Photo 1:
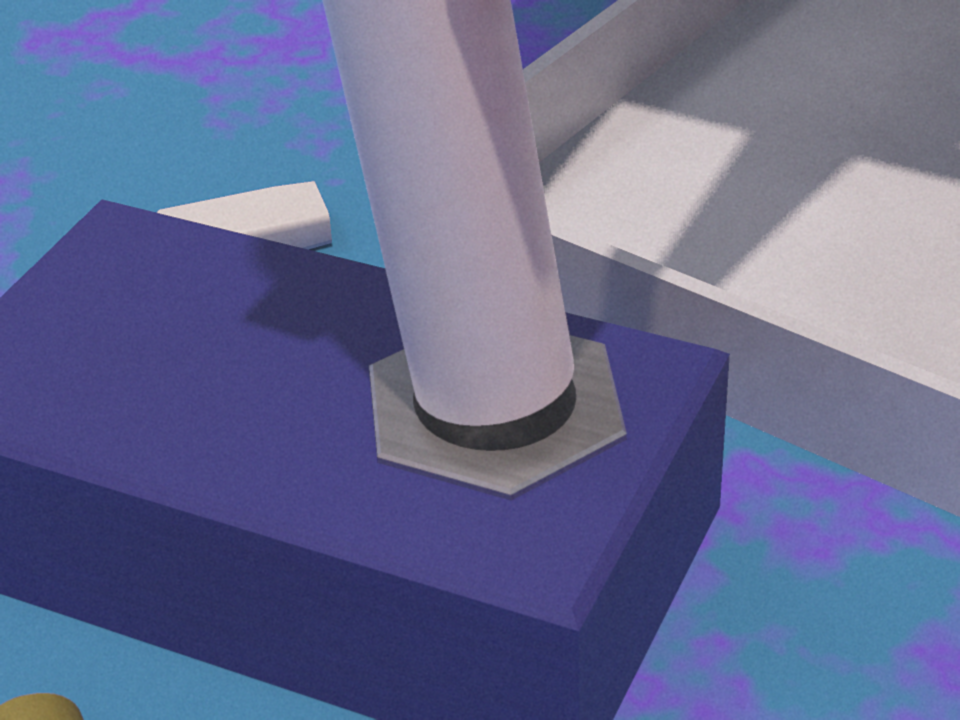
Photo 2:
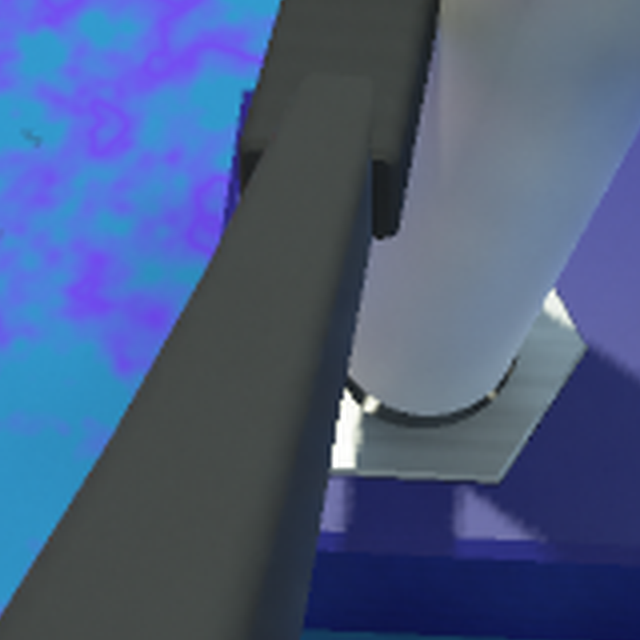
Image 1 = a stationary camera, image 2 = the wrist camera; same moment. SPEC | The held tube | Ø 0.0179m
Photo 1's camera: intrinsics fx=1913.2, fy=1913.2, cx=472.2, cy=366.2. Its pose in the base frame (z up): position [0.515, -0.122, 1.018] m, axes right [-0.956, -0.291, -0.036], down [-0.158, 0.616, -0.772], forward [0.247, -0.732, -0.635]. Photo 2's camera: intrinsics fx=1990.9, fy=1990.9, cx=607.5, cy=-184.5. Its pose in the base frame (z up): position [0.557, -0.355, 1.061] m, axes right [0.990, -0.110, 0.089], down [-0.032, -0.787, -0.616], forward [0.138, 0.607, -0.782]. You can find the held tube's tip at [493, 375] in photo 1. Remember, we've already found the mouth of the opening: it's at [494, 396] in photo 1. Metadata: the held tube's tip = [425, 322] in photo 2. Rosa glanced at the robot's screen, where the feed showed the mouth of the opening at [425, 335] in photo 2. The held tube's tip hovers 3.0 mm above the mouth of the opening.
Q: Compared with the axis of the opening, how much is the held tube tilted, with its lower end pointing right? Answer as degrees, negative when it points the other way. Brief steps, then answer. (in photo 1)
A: Lower end at [493, 375]
30 mm back along its center line: [445, 138]
If it were straight, that would be at [485, 146]
The difference has a component of 39.8 px left
At about 9.89 px/mm, that's 39.8 / 9.89 = 4.0 mm
Its top leans asin(4.0 / 30) = 8° that way, so its lower end points right
Answer: 8

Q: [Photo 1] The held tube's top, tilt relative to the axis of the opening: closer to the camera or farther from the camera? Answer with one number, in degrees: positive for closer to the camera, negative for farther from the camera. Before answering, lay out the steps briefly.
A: If it were straight, the held tube would be seen about 50° from end-on
It's seen about 55° from end-on
Its top leans 55 - 50 = 5° farther from the camera, so its lower end points closer to the camera
Answer: -5

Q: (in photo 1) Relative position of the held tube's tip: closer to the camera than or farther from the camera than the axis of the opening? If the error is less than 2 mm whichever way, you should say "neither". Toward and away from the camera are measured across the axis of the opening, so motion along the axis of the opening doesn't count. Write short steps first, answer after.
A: Photo 1: lower end at [493, 375], opening at [494, 396]
Photo 2: lower end at [425, 322], opening at [425, 335]
Let g be the gap along the axis, d the offset away from photo 1's camera, and s the offset to the right in photo 1
s ≈ 0.0 mm
In photo 1 it looks 2.2 mm out along the axis: 0.76 g + 0.65 d = 2.2
In photo 2 it looks 1.2 mm out along the axis: 0.4 g - 0.84 d - 0.36 s = 1.2
Solving: g = 2.9 mm, d = 0.0 mm
Answer: neither
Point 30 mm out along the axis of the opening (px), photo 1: [486, 170]
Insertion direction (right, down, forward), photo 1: [0.04, 0.77, 0.63]
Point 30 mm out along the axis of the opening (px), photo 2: [431, 187]
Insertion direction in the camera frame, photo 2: [-0.09, 0.62, 0.78]
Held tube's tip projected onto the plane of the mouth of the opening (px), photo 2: [425, 335]
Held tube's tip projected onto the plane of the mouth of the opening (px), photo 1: [494, 396]
